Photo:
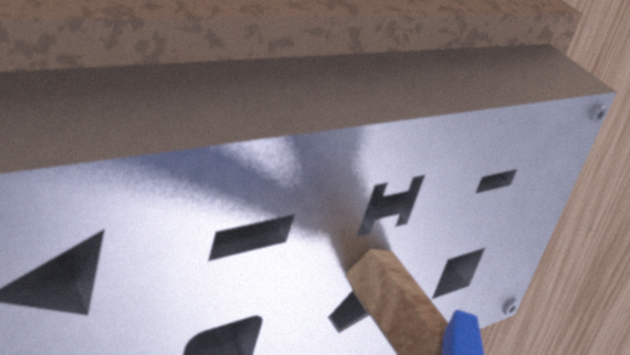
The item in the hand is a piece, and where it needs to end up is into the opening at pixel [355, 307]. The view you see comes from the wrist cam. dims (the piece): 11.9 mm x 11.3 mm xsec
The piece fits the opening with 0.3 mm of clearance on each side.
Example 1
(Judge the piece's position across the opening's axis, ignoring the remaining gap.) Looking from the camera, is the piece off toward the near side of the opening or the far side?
Near side
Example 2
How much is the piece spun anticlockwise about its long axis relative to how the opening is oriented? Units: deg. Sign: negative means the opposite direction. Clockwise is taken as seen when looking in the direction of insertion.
-3
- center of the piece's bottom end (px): x=368, y=268
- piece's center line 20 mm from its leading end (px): x=420, y=339
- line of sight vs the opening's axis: 60 degrees
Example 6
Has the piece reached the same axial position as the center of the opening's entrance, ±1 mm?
yes
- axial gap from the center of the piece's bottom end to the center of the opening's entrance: 0 mm
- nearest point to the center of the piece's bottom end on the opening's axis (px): x=355, y=308
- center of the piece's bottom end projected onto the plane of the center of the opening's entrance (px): x=368, y=267
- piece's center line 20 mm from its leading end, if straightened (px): x=421, y=338
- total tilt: 1 degree
